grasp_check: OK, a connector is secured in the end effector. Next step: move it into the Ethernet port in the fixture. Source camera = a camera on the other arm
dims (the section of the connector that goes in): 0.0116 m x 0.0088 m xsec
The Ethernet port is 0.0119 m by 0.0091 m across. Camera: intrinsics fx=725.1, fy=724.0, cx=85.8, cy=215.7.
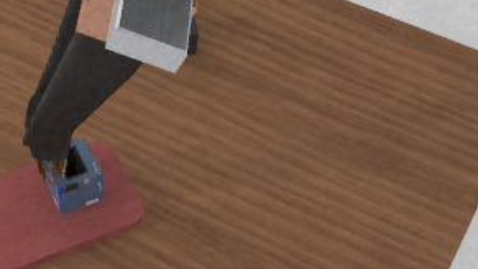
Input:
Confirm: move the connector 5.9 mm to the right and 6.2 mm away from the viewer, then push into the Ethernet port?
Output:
No. Tilt the connector's top 2 degrees toward the viewer, pivoting on its lower end. Turn it 31 degrees anticlockwise, as seen from its top. Then make that move, and slide it straight in.
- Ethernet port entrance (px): [71, 162]
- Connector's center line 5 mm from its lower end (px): [54, 163]
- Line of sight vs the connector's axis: 37 degrees
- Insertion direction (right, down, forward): [0.05, 0.52, 0.86]
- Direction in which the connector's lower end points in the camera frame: [0.07, 0.54, 0.84]
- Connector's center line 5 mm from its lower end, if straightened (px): [54, 163]
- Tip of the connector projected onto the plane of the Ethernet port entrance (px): [57, 178]
